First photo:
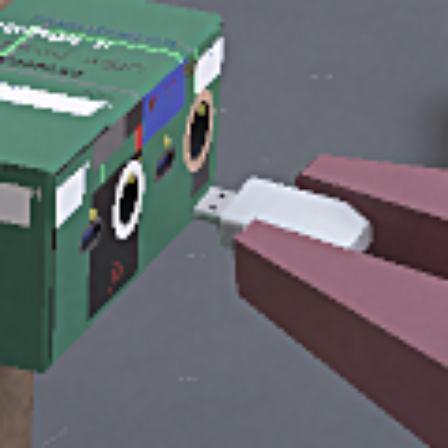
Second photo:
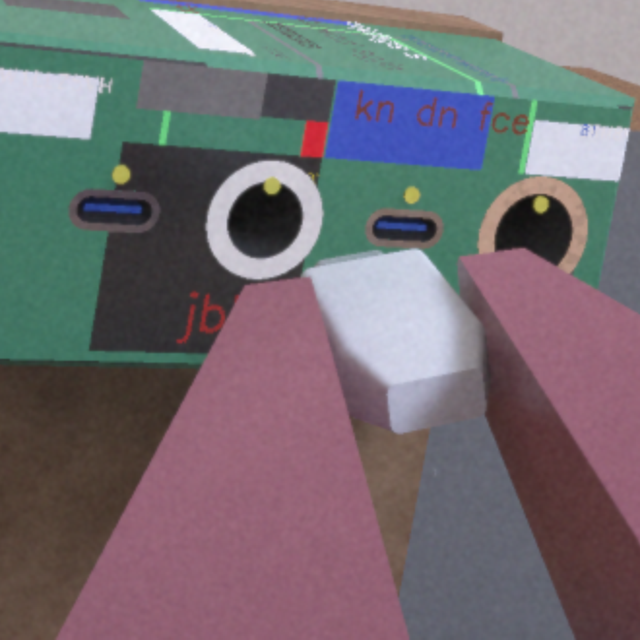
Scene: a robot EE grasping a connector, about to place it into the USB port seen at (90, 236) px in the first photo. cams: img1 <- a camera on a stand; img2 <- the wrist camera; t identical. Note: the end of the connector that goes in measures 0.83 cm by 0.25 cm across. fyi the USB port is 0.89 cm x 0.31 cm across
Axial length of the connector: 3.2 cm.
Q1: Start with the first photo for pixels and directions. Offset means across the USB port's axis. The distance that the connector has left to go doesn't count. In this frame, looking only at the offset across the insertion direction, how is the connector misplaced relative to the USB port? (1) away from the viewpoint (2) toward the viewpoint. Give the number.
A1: 1
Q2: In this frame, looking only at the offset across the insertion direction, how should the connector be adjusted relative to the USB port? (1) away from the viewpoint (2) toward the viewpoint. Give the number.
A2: 2
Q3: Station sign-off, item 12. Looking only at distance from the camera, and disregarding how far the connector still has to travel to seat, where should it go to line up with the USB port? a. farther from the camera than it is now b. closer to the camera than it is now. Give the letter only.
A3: b
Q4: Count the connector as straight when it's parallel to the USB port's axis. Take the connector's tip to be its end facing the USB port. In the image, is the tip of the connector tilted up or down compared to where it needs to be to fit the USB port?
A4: up
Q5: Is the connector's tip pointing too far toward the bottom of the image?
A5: No
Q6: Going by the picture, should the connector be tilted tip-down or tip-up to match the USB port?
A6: tip-down
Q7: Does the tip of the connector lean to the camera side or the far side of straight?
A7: It leans to the far side, by 8°.
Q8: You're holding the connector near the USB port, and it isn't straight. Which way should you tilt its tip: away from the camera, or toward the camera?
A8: toward
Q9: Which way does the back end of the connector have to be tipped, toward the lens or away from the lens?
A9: Away from the lens
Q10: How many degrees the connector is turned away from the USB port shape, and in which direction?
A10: 17° counterclockwise
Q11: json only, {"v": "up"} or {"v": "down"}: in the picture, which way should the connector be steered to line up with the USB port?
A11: {"v": "down"}
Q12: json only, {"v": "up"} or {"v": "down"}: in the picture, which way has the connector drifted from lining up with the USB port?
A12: {"v": "up"}
